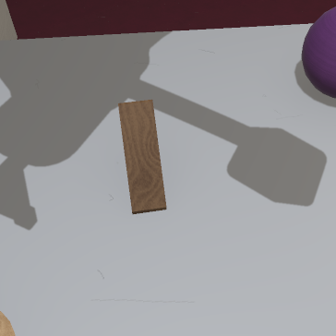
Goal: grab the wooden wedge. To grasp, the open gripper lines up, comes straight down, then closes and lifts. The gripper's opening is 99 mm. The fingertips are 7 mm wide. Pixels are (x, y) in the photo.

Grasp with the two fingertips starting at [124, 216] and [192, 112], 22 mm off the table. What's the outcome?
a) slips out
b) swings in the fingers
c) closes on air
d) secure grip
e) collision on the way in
a
